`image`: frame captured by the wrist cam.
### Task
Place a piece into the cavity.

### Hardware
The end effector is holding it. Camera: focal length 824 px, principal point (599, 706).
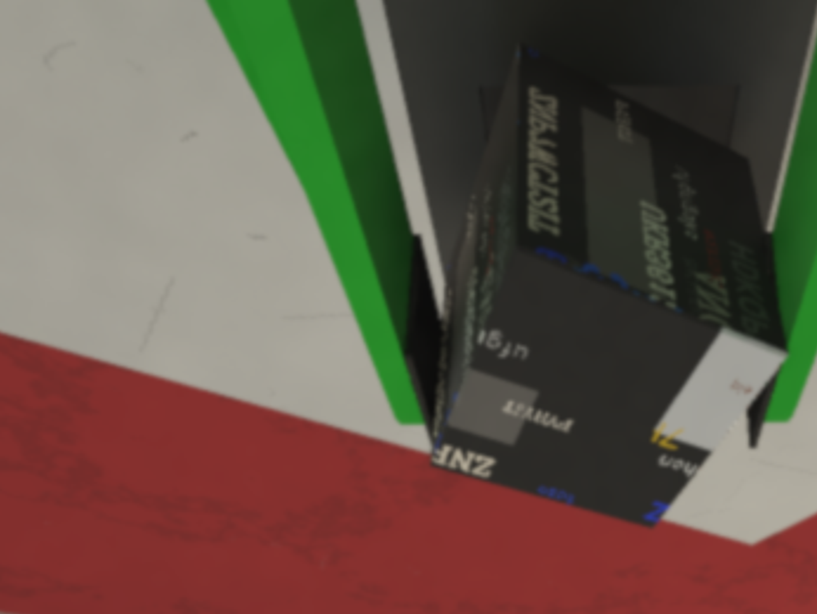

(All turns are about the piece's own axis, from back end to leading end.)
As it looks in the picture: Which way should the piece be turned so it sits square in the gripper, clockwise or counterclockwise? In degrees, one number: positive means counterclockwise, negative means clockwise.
25
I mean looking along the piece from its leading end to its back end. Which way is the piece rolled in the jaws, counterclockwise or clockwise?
Counterclockwise
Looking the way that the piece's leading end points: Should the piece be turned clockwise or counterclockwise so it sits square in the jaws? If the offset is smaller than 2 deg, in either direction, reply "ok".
Counterclockwise
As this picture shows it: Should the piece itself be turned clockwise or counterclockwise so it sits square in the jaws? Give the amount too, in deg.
25 deg counterclockwise
